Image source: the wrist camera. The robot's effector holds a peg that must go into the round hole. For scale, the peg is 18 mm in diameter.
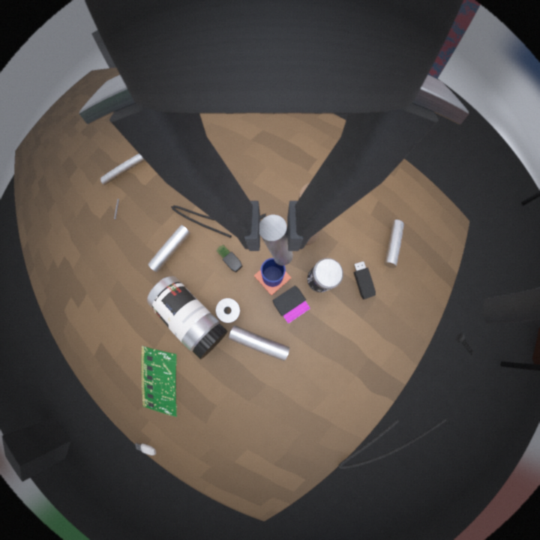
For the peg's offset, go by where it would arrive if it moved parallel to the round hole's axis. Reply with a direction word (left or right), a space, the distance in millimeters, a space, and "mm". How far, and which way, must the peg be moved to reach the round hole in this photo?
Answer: left 9.3 mm
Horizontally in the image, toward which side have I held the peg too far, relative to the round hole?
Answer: The right.
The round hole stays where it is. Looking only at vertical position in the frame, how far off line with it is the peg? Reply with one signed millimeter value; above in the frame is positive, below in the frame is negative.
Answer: +9.6 mm
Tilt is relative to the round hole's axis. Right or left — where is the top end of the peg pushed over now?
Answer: It is pushed over to the left.
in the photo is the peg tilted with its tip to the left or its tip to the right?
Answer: right
